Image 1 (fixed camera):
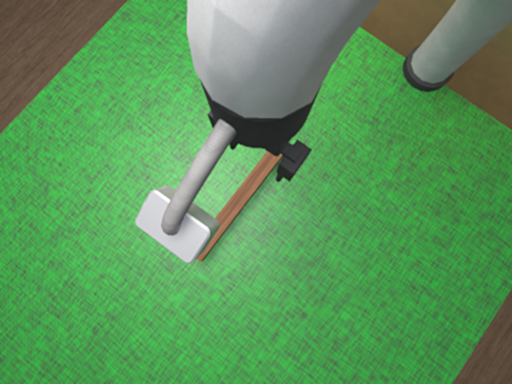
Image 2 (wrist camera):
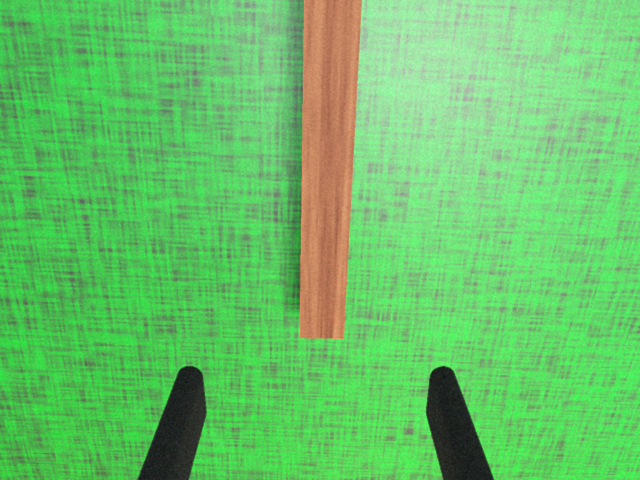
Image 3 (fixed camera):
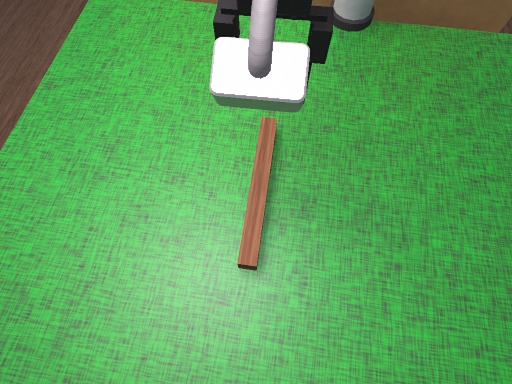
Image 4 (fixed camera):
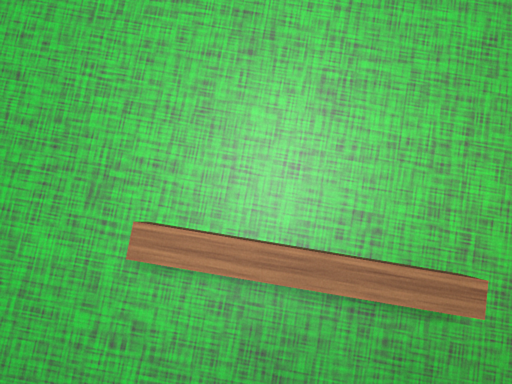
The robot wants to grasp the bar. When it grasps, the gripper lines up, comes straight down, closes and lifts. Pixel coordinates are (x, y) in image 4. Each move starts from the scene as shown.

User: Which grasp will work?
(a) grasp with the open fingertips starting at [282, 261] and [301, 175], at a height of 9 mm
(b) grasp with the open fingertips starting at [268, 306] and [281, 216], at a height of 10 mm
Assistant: (b)
